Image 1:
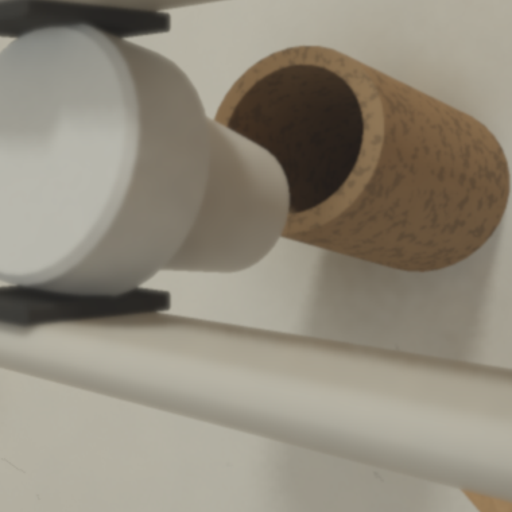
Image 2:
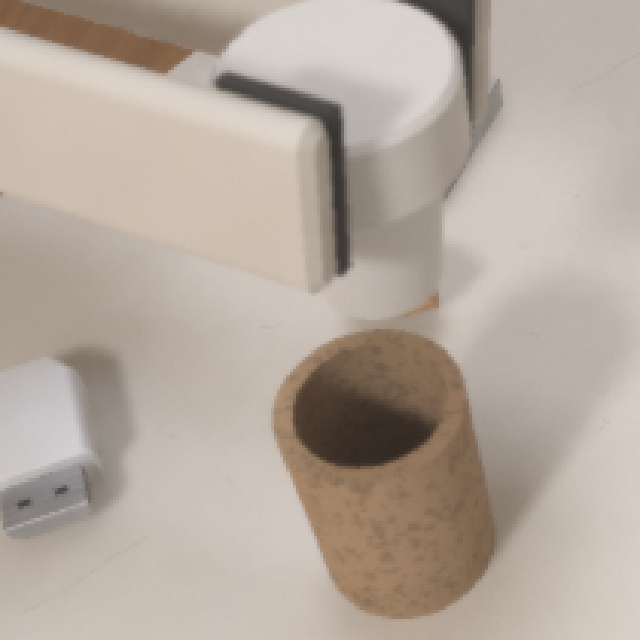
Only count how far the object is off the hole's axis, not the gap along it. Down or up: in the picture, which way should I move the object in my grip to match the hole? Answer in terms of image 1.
up
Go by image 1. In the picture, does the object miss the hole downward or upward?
It misses downward in the picture.
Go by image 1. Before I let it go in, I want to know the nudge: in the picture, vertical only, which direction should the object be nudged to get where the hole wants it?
Up
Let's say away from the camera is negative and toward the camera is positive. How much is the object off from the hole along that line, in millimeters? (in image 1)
+5 mm
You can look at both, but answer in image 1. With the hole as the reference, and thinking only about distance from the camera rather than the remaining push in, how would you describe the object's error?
Closer to the camera than the target
